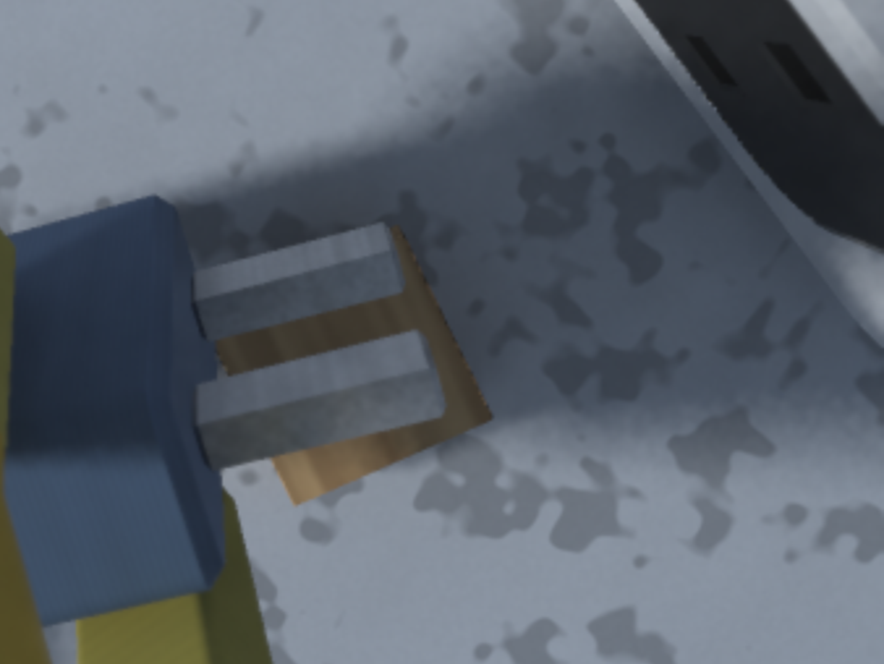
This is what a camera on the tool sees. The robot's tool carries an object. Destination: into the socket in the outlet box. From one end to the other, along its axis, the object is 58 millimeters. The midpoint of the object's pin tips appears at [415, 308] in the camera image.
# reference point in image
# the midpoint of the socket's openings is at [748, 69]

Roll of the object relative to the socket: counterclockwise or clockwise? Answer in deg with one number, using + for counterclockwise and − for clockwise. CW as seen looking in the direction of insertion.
-14
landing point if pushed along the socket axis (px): [750, 71]
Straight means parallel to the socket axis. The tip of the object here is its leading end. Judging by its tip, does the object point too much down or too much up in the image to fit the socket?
down
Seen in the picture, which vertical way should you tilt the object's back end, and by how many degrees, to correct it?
Down, 21°
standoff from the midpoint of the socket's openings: 30.1 mm
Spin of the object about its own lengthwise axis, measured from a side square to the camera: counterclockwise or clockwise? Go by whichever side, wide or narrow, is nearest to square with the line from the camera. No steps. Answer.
clockwise
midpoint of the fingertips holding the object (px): [45, 386]
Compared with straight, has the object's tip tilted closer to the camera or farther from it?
Farther from the camera.
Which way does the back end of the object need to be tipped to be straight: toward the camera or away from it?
The back end needs to be tipped away from the camera.
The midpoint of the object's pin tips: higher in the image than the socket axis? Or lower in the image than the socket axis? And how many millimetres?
lower, 0.2 mm
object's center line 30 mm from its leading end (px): [52, 400]
